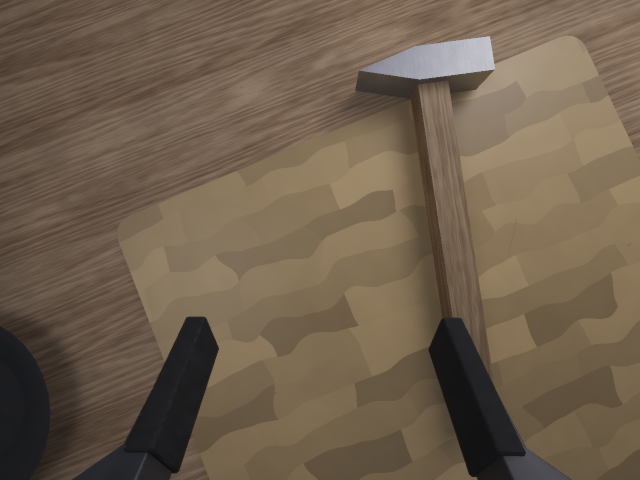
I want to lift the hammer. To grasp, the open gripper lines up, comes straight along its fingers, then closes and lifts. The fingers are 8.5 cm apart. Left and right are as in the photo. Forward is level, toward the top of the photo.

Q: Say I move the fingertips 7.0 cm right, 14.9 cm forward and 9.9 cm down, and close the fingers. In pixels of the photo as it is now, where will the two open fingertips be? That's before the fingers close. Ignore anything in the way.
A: (359, 99) and (470, 98)

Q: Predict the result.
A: It's held firmly, and lifts cleanly.

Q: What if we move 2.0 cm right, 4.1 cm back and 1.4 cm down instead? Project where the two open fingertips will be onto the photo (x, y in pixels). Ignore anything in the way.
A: (270, 420) and (468, 422)

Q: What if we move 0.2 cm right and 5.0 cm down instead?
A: (252, 306) and (402, 307)
